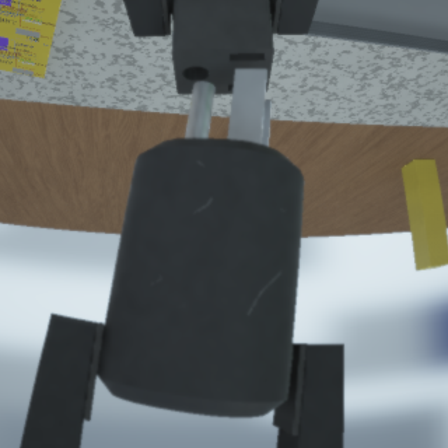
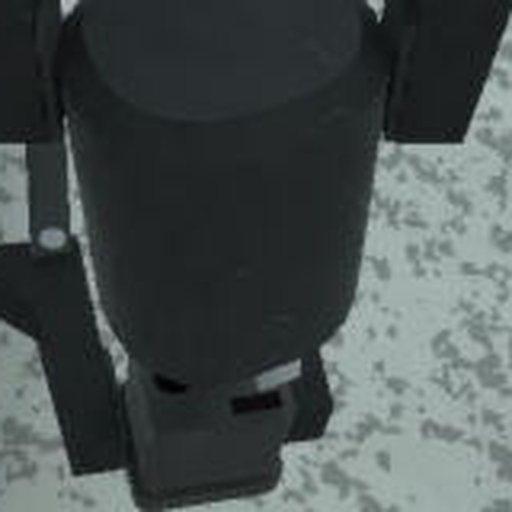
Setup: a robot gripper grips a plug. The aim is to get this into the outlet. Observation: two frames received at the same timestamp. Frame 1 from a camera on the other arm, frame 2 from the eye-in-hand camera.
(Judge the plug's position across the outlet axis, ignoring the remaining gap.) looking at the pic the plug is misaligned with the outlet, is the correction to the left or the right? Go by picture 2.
to the left
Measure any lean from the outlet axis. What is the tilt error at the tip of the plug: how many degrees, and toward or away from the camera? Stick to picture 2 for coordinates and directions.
2.6° away from the camera
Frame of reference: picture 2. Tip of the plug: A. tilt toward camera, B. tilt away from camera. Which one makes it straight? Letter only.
A
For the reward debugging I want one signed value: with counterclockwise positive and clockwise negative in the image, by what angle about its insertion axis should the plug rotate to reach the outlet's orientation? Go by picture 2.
-9.7°
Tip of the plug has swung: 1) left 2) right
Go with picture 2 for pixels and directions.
2
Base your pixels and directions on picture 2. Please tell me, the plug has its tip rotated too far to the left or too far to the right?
Too far to the right.
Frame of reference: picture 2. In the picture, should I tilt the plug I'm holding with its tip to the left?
Yes
